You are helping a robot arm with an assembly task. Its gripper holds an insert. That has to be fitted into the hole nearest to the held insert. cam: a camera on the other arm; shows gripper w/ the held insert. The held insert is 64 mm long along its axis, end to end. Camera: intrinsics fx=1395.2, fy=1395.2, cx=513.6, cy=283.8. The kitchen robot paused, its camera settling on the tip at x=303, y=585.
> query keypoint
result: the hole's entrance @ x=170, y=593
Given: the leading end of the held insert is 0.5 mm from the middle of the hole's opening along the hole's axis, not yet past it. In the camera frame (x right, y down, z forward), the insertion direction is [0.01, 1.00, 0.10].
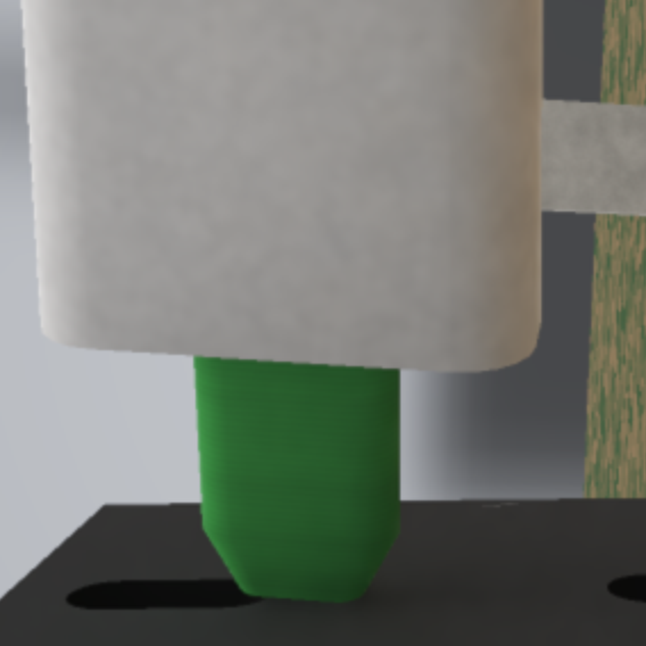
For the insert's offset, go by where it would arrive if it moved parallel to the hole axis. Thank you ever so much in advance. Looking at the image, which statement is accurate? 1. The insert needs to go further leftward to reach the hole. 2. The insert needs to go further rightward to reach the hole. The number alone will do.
1

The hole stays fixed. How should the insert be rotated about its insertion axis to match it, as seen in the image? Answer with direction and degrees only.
counterclockwise 6 degrees

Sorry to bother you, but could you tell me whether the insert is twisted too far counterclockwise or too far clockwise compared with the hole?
Clockwise

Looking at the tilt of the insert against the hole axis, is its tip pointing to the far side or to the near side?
far side

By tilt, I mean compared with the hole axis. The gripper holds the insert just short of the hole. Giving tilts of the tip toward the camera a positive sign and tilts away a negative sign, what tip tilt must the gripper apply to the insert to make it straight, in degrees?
+14°

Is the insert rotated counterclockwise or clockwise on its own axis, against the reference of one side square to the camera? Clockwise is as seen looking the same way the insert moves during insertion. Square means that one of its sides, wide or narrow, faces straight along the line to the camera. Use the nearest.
clockwise

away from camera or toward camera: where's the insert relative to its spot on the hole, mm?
toward camera, 2 mm

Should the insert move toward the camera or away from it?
away

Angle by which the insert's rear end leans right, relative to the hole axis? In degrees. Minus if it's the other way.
-1

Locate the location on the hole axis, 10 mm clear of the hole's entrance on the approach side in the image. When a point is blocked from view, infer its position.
x=163, y=368

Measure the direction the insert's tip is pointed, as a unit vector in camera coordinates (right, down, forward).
[-0.03, 0.94, 0.34]

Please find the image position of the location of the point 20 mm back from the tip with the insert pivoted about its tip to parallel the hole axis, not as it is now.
x=291, y=122

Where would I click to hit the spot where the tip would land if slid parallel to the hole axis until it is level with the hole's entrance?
x=303, y=596
